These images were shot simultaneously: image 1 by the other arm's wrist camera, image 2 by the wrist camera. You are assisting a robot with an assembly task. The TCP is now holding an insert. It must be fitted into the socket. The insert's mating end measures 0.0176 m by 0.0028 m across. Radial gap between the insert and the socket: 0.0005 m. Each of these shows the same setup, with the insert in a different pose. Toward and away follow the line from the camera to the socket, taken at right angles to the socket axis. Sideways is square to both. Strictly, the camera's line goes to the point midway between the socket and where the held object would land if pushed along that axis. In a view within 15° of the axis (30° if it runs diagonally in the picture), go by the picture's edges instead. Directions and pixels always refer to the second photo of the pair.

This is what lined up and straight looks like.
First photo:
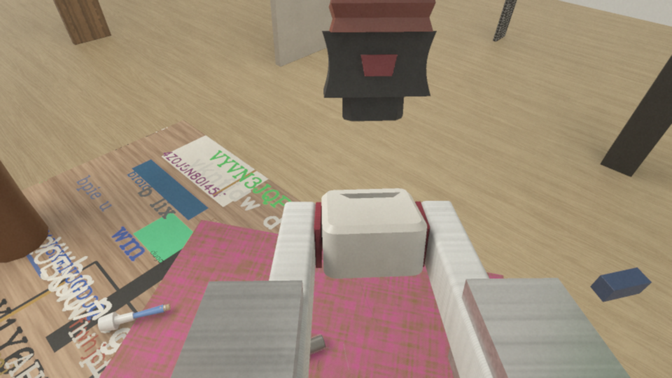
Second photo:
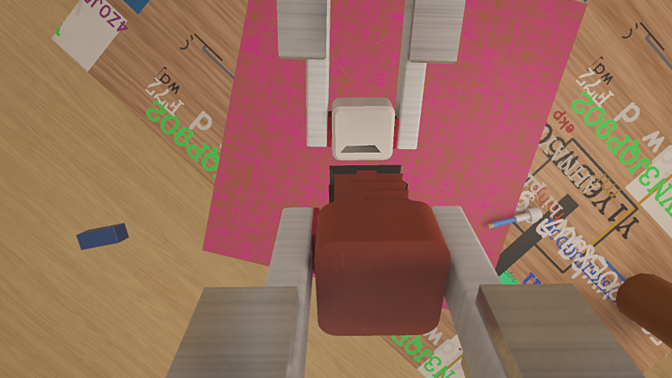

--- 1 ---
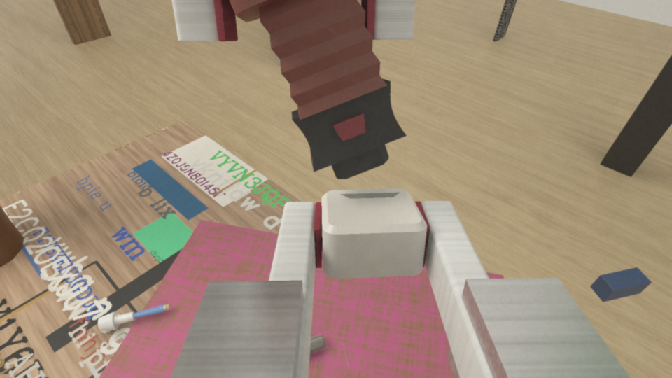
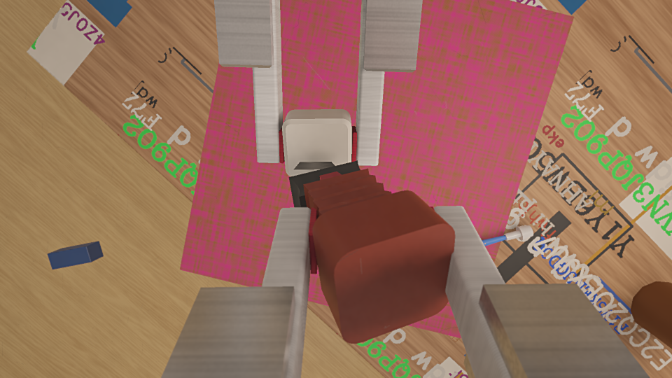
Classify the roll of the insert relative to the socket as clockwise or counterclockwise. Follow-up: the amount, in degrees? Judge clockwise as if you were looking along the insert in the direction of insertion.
counterclockwise, 5°

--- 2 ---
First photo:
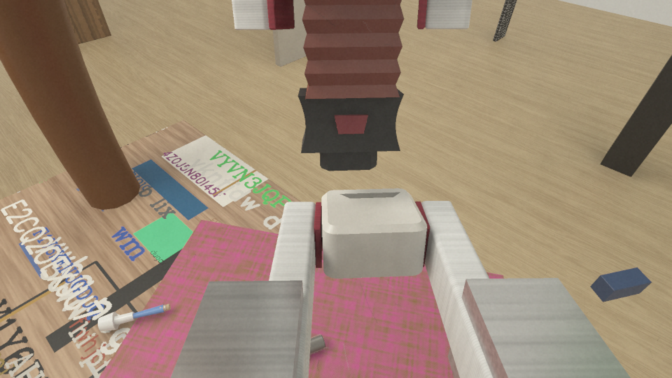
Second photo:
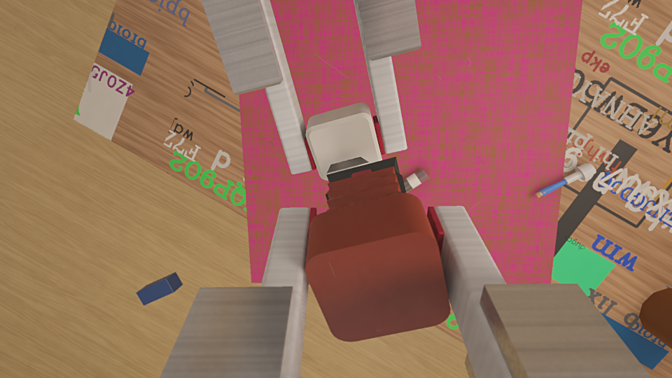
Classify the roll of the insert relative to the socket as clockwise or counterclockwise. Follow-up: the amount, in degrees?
0°

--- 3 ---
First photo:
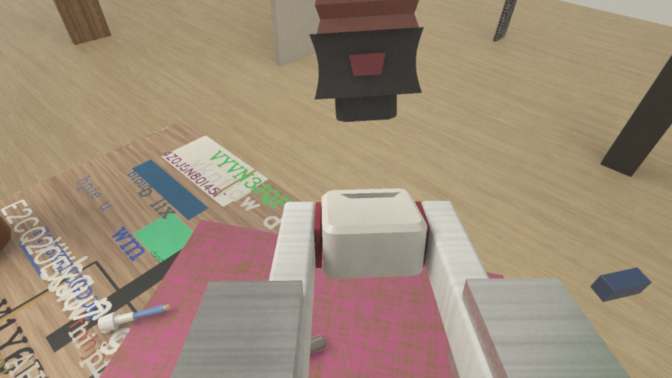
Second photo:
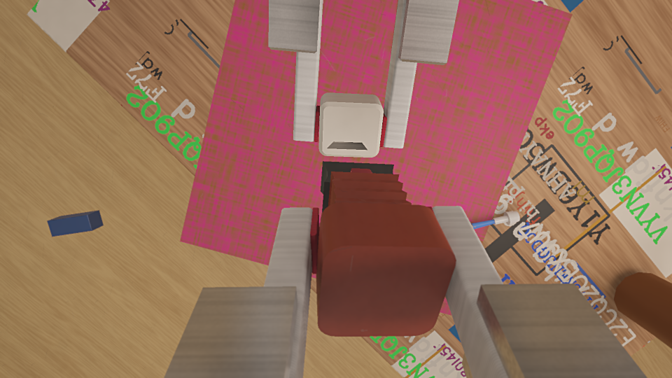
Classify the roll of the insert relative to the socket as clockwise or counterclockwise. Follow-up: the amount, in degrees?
clockwise, 2°

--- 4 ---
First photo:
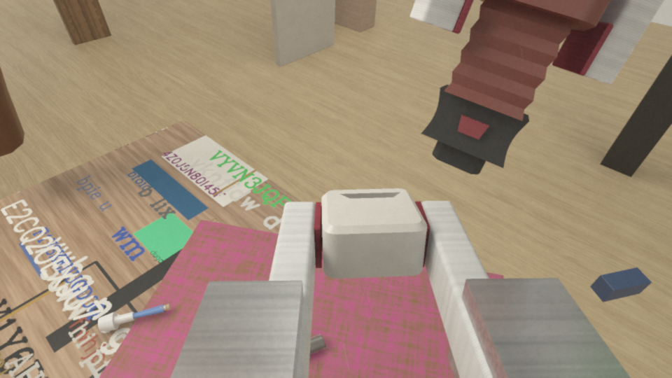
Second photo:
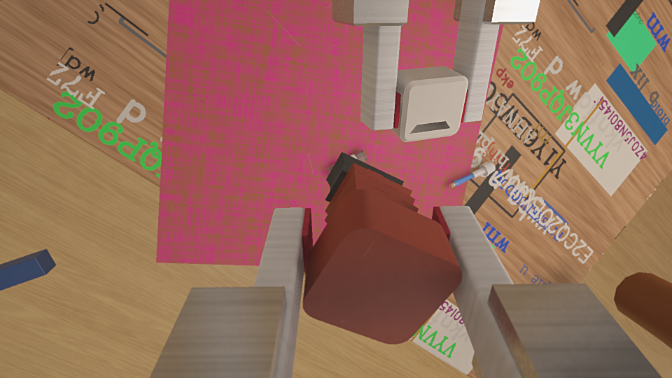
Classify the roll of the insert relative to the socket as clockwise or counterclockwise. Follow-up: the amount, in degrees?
clockwise, 28°
